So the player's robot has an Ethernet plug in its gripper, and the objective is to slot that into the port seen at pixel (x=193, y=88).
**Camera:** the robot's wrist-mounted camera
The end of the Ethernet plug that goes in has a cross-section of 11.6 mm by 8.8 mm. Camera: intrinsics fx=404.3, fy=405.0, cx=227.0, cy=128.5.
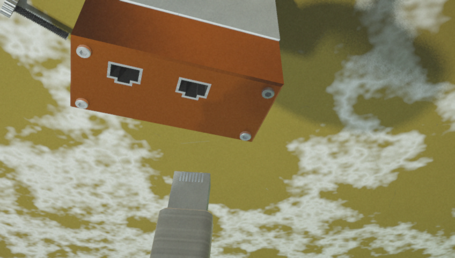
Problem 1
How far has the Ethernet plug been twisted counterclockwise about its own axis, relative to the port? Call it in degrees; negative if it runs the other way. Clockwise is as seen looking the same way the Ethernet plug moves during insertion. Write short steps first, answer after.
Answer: Across its tip, its midline runs from (175, 176) to (210, 178)
Matched to the port, that would run from (175, 173) to (210, 181)
So it's rolled about 16° counterclockwise
Answer: +16

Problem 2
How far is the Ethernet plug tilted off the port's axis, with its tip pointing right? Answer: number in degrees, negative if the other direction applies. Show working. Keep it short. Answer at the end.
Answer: Tip at (192, 177)
20 mm back along its center line: (184, 233)
If it were straight, that would be at (188, 234)
The difference has a component of 4.3 px left
At about 3.4 px/mm, that's 4.3 / 3.4 = 1.3 mm
Its tail end leans asin(1.3 / 20) = 4° that way, so its tip points right
Answer: +4

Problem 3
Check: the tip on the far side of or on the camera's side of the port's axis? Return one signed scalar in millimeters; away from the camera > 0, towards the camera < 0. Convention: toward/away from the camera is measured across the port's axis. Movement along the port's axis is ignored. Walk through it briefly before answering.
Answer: Tip at (192, 177), port at (193, 88)
Gap along the axis ≈ 54.7 mm
Pushed straight in, it lands at (201, 67)
Its miss has a component of 21.5 px towards the camera
Scale that way ≈ 1.74 px/mm
Offset = 21.5 / 1.74 = 12.4 mm
Answer: -12.4

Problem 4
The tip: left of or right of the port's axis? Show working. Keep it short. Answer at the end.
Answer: Tip at (192, 177), port at (193, 88)
Gap along the axis ≈ 54.7 mm
Pushed straight in, it lands at (201, 67)
Its miss has a component of 6.3 px right
Scale that way ≈ 2.35 px/mm
Offset = 6.3 / 2.35 = 2.7 mm
Answer: Right
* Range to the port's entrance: 17.9 cm
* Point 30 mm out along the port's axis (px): (188, 141)
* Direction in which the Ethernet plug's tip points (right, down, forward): [0.07, -0.73, 0.68]
